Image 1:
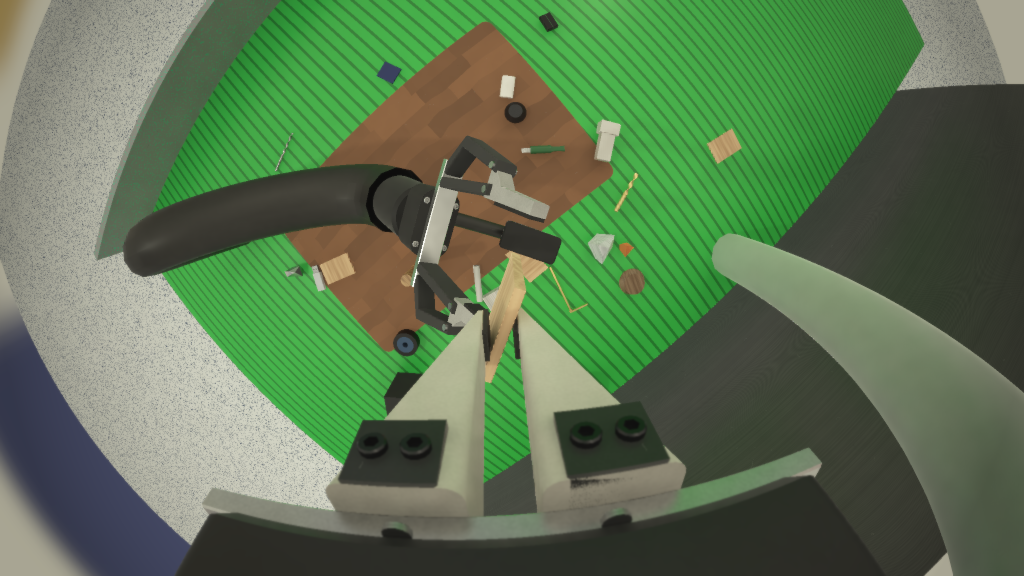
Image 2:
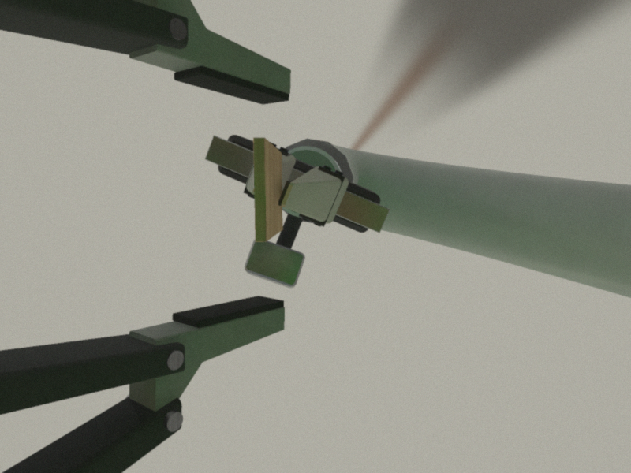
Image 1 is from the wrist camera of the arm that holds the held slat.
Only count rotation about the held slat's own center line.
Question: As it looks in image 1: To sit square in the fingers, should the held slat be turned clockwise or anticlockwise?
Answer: Anticlockwise

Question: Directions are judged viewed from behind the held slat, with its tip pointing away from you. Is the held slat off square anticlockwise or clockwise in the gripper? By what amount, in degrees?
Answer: 23° clockwise

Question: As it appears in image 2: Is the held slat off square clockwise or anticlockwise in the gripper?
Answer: Anticlockwise
